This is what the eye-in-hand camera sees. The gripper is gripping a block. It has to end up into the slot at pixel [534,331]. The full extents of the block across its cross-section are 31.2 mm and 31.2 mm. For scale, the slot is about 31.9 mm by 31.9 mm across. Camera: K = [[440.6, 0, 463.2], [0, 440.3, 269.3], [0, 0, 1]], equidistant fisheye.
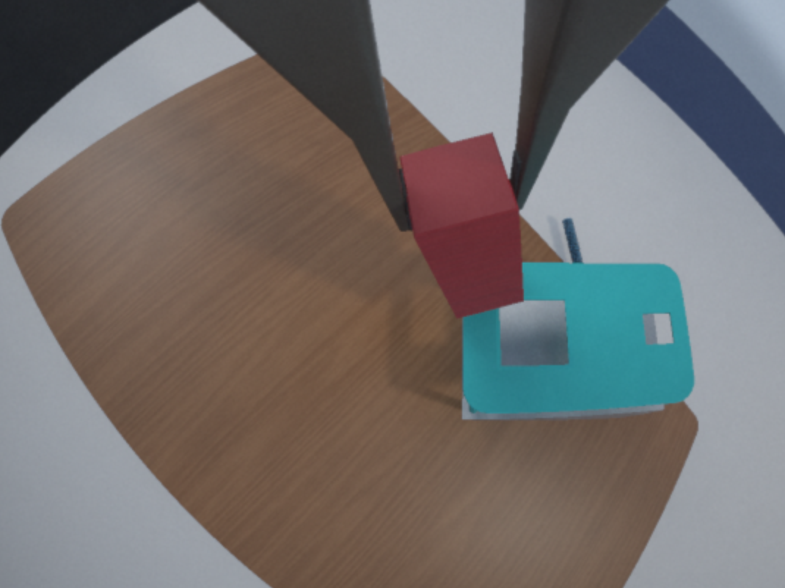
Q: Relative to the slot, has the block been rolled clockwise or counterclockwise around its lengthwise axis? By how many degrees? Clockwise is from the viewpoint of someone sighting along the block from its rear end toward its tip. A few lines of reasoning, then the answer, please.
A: Across its tip, its midline runs from (451, 287) to (513, 271)
Matched to the slot, that would run from (450, 281) to (514, 278)
So it's rolled about 12° counterclockwise
Final answer: Counterclockwise, 12°

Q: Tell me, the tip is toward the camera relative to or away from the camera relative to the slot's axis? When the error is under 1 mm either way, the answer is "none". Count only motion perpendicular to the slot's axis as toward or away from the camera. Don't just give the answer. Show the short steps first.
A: Tip at (482, 279), slot at (534, 331)
Gap along the axis ≈ 8.0 mm
Pushed straight in, it lands at (482, 285)
Its miss has a component of 28.7 px away from the camera
Scale that way ≈ 2.0 px/mm
Offset = 28.7 / 2.0 = 14.4 mm
Final answer: Away

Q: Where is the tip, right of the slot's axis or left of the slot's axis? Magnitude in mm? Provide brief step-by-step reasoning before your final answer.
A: Tip at (482, 279), slot at (534, 331)
Gap along the axis ≈ 8.0 mm
Pushed straight in, it lands at (482, 285)
Its miss has a component of 63.6 px left
Scale that way ≈ 2.11 px/mm
Offset = 63.6 / 2.11 = 30.1 mm
Final answer: Left, 30.1 mm

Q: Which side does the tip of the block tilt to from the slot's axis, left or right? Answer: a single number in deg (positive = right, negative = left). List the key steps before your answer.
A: Tip at (482, 279)
50 mm back along its center line: (468, 228)
If it were straight, that would be at (488, 228)
The difference has a component of 18.9 px left
At about 2.76 px/mm, that's 18.9 / 2.76 = 6.8 mm
Its rear end leans asin(6.8 / 50) = 8° that way, so its tip points right
Final answer: 8
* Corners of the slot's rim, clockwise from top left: (499, 299), (565, 299), (569, 364), (501, 365)
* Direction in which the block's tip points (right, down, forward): [0.14, 0.39, 0.91]
